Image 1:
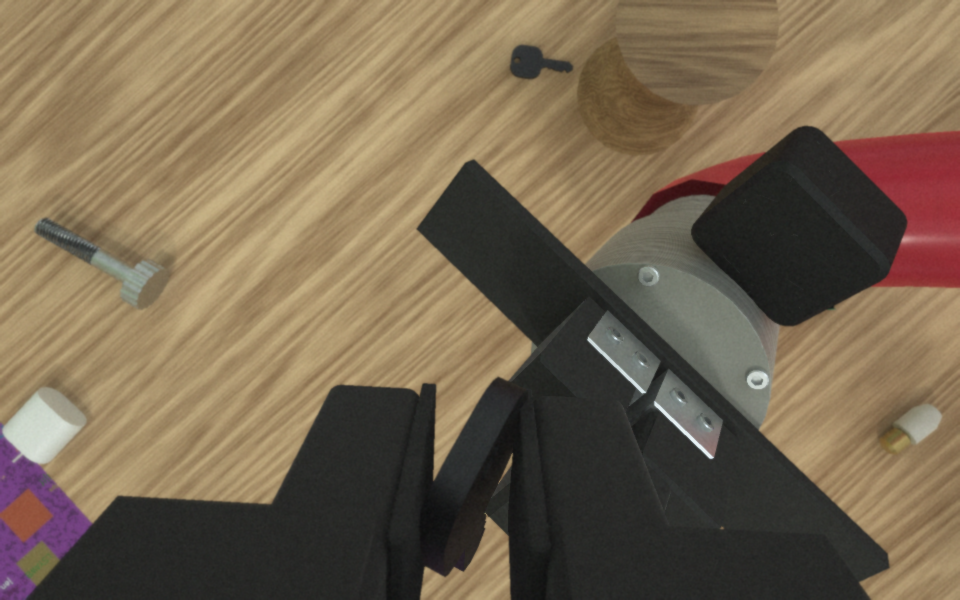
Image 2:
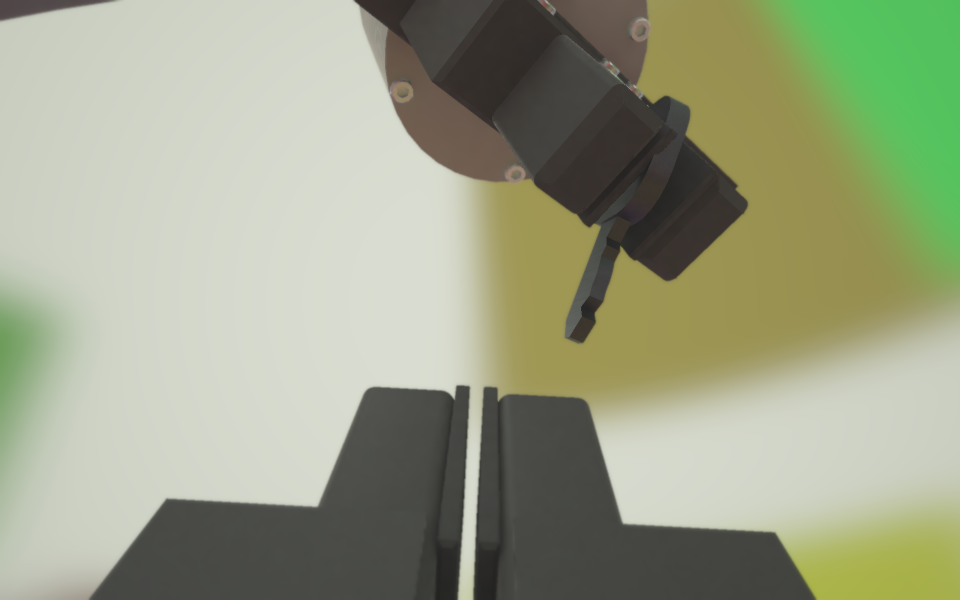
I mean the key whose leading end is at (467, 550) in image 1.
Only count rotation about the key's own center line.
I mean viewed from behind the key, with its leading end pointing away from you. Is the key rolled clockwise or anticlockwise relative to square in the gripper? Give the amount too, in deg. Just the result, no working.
clockwise, 24.4 deg
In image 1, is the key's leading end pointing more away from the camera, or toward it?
away
